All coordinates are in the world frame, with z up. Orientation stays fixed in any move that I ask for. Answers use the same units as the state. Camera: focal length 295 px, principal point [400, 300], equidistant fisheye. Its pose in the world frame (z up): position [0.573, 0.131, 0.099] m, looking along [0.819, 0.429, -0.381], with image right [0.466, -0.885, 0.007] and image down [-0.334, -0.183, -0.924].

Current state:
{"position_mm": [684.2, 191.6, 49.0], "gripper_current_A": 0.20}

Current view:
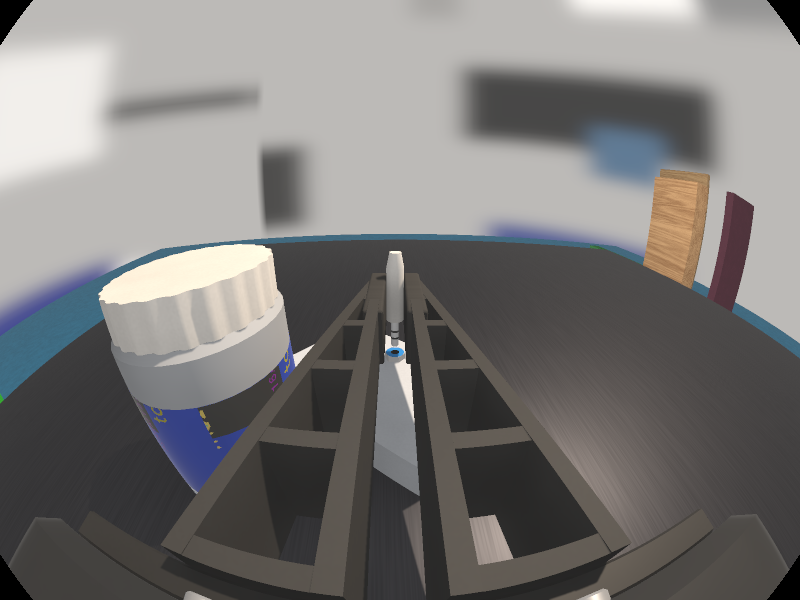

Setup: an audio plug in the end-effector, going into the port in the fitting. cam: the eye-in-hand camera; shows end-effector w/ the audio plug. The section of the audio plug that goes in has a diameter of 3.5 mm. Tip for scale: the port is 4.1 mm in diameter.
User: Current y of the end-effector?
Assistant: 191.6
